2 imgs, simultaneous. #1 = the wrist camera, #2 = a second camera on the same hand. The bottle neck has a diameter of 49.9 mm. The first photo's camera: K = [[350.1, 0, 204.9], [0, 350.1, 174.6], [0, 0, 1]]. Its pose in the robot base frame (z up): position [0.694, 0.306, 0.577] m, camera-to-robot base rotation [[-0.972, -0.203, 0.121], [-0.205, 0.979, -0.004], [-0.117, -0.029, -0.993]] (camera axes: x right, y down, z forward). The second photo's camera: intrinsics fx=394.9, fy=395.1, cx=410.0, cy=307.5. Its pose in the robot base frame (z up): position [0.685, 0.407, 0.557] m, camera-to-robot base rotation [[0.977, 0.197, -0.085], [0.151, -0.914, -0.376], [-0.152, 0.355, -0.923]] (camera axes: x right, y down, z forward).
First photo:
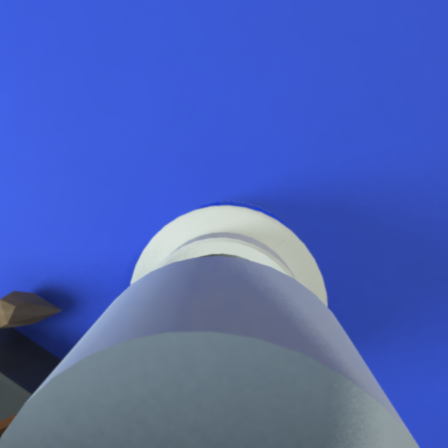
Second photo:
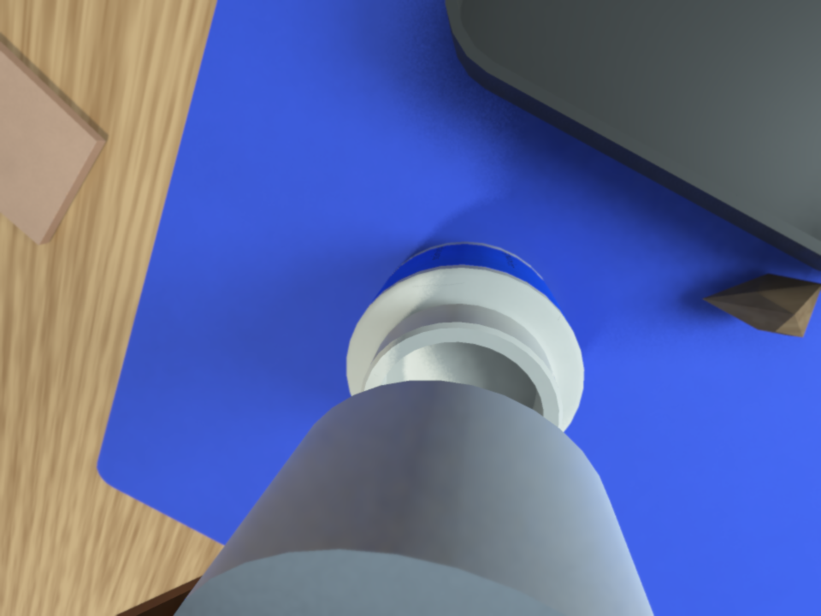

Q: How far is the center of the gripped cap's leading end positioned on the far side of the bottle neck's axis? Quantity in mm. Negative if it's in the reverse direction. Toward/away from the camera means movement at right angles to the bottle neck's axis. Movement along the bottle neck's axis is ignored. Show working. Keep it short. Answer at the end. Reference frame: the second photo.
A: The second photo: leading end at (439, 525), bottle neck at (457, 417)
The first photo: leading end at (218, 394), bottle neck at (221, 324)
Let g be the gap along the axis, d the offset away from the second photo's camera, and s the offset to the right in the second photo
s ≈ -1.7 mm
In the second photo it looks 18.1 mm out along the axis: 0.59 g + 0.81 d + 0.01 s = 18.1
In the first photo it looks 12.4 mm out along the axis: 0.37 g - 0.92 d + 0.09 s = 12.4
Solving: g = 31.9 mm, d = -0.8 mm
Answer: -0.8

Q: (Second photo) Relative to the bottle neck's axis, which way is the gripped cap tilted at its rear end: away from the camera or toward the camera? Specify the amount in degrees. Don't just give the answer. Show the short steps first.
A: If it were straight, the gripped cap would be seen about 50° from end-on
It's seen about 46° from end-on
Its rear end leans 50 - 46 = 4° toward the camera, so its leading end points away from the camera
Answer: toward, 4°

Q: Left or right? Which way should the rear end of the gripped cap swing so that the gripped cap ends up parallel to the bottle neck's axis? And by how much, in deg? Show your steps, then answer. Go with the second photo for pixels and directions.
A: Leading end at (439, 525)
10 mm back along its center line: (431, 579)
If it were straight, that would be at (433, 583)
The difference has a component of 2.6 px left
At about 6.83 px/mm, that's 2.6 / 6.83 = 0.4 mm
Its rear end leans asin(0.4 / 10) = 2° that way, so its leading end points right
Answer: right, 2°
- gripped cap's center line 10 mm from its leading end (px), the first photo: (215, 433)
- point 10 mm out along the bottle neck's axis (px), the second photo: (455, 444)
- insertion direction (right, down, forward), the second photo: [0.15, -0.35, 0.92]
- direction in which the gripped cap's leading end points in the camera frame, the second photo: [0.19, -0.29, 0.94]
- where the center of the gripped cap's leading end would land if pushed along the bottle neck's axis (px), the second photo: (450, 413)
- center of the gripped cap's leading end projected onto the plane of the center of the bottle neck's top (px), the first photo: (227, 328)
